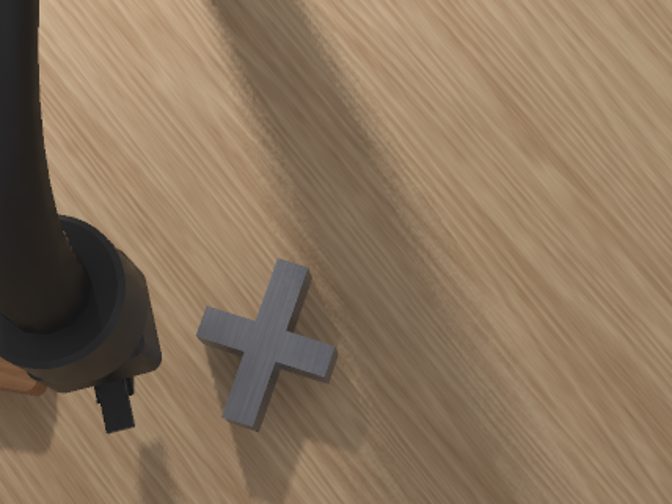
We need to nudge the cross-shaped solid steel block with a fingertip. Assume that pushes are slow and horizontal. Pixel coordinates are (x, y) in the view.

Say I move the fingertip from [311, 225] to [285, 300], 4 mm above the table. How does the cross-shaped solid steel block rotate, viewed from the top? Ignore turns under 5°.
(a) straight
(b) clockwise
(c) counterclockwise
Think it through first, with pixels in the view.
In the view, it goes mostly down.
The center of mass is at [268, 345].
The push's line passes through the center of mass.
Pushing down, through the center of mass, slides it with almost no turn.
Answer: a
